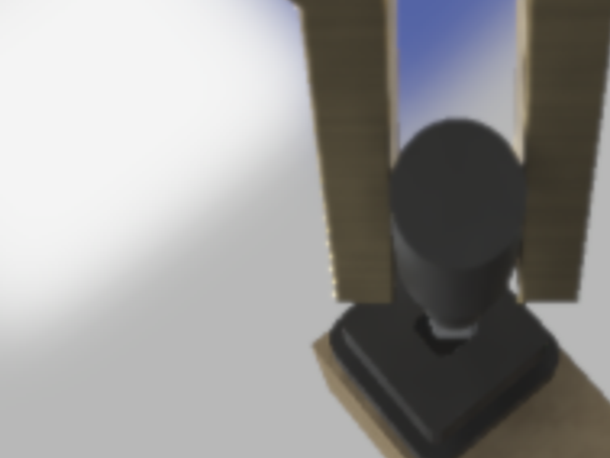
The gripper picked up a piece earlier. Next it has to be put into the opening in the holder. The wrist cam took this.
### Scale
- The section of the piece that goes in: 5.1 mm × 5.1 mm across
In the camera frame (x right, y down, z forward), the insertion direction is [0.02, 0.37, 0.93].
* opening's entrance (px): [444, 327]
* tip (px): [454, 315]
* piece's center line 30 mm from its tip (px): [456, 222]
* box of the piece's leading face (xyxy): [431, 294, 476, 337]
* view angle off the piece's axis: 17°
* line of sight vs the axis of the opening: 16°
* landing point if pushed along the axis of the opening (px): [453, 327]
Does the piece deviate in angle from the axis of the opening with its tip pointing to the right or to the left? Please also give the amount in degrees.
0°
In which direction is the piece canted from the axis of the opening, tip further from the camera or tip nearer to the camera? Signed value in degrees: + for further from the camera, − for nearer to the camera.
0
